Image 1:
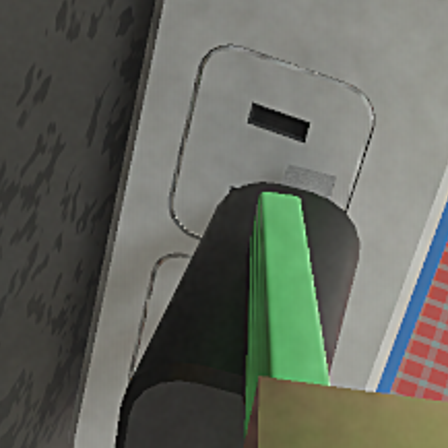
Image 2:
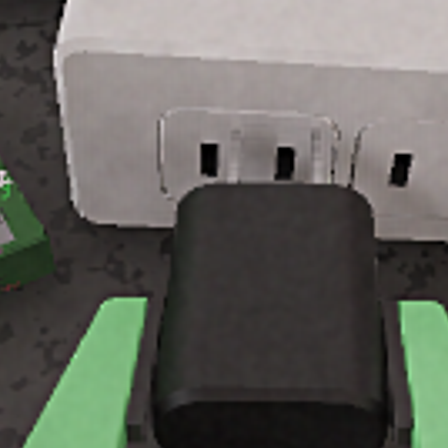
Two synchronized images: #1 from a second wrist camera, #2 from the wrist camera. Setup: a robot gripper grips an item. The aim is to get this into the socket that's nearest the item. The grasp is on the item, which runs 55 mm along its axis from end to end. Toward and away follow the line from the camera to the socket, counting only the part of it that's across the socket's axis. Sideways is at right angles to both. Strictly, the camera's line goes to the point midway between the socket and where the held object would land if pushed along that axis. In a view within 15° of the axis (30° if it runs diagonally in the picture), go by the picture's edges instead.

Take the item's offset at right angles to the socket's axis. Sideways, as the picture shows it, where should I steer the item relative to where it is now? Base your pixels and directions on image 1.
Further left

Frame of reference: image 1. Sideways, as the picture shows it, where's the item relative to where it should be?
Too far right

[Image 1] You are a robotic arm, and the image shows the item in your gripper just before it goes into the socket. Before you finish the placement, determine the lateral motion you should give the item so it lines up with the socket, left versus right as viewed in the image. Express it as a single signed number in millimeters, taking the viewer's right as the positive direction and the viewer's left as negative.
-7.3 mm

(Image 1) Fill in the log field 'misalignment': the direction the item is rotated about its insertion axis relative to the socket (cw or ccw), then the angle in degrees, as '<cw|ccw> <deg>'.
ccw 4

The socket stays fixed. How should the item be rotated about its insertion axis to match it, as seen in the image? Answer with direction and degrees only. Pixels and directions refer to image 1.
clockwise 4 degrees

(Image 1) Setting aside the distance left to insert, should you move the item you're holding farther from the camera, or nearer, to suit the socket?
Nearer

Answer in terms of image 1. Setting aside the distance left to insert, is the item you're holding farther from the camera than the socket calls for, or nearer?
Farther

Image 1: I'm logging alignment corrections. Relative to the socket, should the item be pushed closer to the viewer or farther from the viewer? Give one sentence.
It should be pushed closer to the viewer.

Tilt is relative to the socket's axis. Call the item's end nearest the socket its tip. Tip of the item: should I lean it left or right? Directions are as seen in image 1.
Right.

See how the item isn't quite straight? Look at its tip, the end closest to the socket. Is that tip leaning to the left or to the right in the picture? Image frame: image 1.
Left

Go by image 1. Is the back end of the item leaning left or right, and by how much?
Right, 4°
